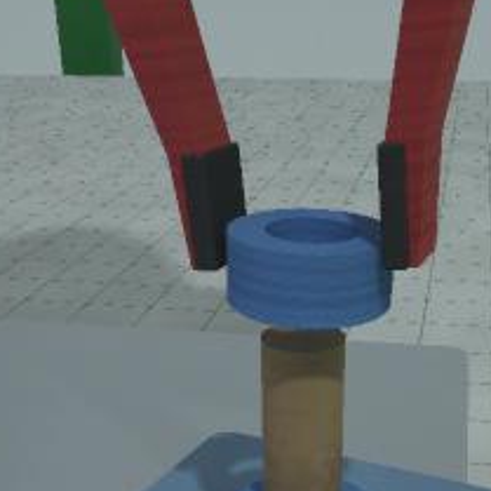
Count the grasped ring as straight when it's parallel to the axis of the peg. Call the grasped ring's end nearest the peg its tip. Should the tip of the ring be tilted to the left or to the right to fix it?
The tip should be tilted to the right.
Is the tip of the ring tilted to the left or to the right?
The tip is tilted to the left.
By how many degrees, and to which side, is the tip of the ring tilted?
2° to the left
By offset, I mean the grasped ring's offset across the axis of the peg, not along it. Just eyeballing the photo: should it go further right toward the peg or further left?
It should go further left.
